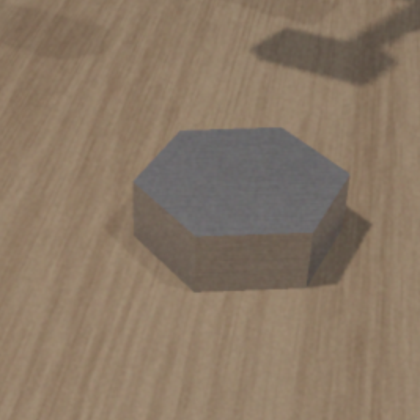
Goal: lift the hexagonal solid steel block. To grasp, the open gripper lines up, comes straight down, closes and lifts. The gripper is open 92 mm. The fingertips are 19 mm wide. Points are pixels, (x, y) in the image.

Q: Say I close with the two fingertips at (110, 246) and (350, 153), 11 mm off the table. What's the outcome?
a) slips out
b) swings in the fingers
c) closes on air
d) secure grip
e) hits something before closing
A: d
